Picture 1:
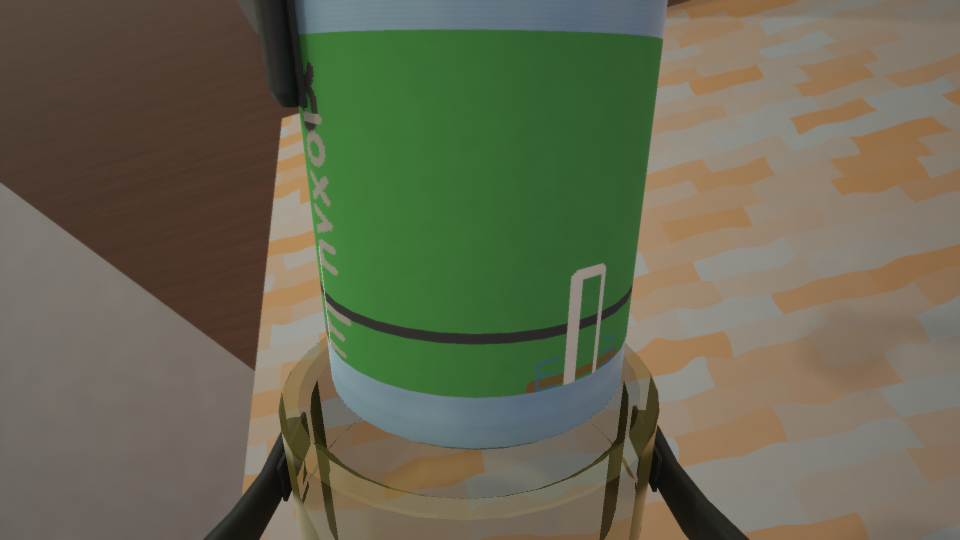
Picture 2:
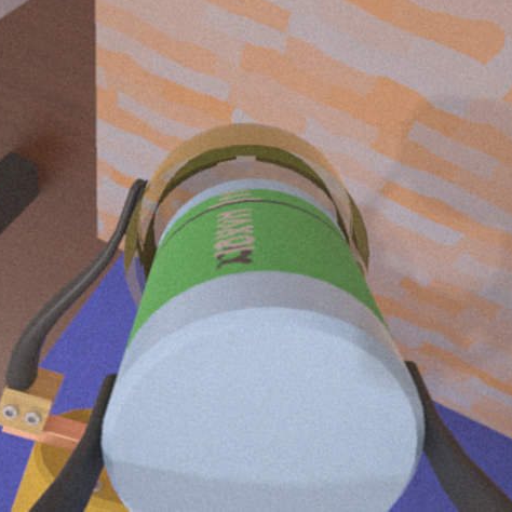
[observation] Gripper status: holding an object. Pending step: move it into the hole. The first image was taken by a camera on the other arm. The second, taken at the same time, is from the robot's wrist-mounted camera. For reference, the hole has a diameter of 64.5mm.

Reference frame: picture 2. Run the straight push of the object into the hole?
Yes. It's lined up and straight, so slide it straight in.

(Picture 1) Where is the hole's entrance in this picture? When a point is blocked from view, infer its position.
(470, 371)

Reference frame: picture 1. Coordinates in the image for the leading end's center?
(476, 360)

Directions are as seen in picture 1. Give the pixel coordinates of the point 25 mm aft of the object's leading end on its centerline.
(477, 246)

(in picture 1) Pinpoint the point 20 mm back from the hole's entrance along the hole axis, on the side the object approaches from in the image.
(469, 283)

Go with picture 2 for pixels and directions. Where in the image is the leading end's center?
(252, 268)

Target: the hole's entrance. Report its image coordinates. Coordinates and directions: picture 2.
(247, 265)

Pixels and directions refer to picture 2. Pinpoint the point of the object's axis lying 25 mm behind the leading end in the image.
(255, 310)

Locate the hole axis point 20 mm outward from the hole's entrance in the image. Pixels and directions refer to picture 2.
(248, 296)

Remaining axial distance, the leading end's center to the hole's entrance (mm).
2 mm

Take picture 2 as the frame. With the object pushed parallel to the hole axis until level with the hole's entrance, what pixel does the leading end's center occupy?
(252, 265)

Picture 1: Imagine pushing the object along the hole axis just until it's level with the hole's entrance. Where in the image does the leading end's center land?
(476, 369)

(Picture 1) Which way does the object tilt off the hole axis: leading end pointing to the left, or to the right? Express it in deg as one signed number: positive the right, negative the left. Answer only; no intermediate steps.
0

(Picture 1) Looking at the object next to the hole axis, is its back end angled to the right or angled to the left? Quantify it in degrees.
0°

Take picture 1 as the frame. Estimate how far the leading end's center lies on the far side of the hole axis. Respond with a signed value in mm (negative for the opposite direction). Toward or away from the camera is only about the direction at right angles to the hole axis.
1
